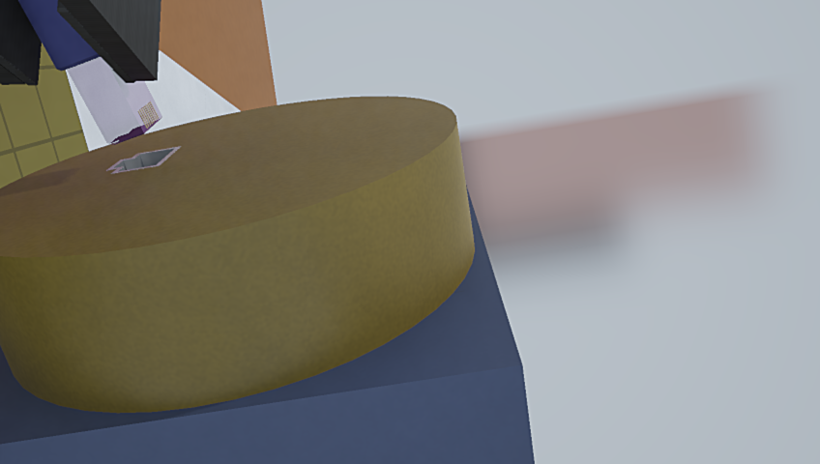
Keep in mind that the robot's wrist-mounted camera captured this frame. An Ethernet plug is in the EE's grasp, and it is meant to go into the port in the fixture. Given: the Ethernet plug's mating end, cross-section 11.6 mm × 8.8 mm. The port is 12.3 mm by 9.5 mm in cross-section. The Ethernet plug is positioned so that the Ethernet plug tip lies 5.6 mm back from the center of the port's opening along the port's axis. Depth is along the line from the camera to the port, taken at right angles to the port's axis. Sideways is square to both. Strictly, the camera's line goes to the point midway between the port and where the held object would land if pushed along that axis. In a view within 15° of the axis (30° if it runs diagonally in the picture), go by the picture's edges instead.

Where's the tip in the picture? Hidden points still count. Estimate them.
(138, 131)
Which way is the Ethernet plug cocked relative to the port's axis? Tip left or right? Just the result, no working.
Right
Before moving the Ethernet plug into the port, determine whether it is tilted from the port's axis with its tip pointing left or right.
Right
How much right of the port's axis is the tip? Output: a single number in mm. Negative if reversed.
-0.1
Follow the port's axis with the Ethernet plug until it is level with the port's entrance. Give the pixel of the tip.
(147, 159)
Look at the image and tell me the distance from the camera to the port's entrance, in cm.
14.5 cm
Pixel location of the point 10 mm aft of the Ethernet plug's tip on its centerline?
(112, 81)
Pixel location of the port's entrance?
(147, 159)
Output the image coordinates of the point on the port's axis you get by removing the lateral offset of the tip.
(138, 131)
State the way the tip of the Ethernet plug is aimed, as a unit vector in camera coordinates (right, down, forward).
[0.33, 0.86, 0.40]
